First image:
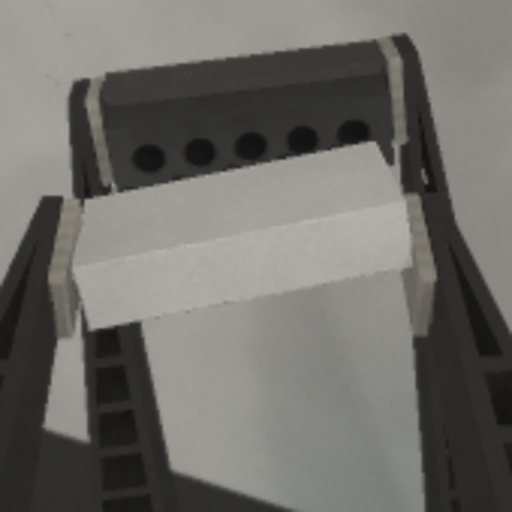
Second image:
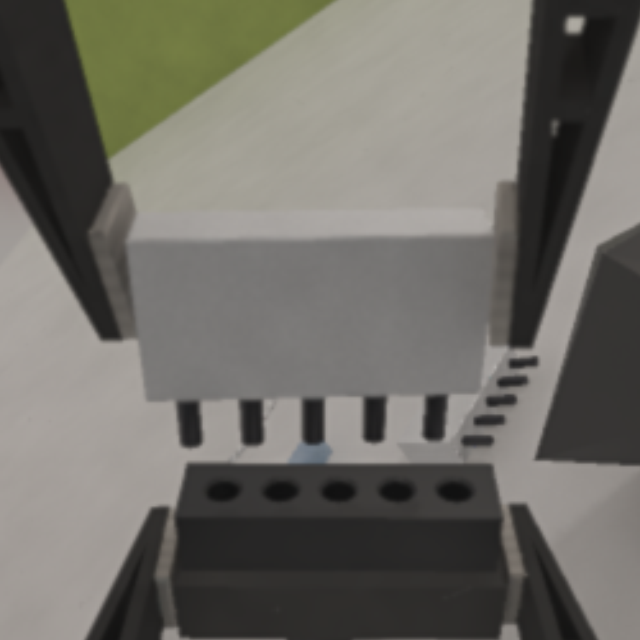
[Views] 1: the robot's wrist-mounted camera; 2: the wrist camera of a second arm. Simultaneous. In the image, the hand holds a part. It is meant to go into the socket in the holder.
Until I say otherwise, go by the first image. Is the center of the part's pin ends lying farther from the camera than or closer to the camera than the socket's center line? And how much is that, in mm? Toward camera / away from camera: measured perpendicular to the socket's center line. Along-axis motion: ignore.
0 mm
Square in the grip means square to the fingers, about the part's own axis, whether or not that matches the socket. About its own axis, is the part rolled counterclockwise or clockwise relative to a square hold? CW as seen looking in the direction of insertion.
counterclockwise
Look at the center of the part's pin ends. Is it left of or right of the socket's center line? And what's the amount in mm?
left, 3 mm
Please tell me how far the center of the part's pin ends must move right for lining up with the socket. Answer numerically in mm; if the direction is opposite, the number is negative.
+3
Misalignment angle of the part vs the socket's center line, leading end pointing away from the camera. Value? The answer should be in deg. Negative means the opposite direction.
+3
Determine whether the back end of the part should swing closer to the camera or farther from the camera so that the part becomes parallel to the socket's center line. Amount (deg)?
farther, 3 deg
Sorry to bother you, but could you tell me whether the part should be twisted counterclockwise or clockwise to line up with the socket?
Clockwise
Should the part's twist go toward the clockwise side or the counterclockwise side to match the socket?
clockwise
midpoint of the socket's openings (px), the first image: [251, 148]
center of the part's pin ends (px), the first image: [232, 174]
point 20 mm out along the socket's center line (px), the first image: [259, 207]
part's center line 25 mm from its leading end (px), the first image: [242, 251]
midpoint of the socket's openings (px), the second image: [338, 489]
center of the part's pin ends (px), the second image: [313, 438]
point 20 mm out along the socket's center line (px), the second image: [337, 364]
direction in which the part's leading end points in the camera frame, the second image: [-0.01, 0.83, 0.56]
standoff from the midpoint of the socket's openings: 9 mm
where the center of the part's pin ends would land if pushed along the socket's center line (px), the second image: [314, 489]
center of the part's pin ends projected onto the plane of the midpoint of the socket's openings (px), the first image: [230, 150]
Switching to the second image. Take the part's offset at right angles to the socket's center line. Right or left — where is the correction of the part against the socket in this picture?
Right
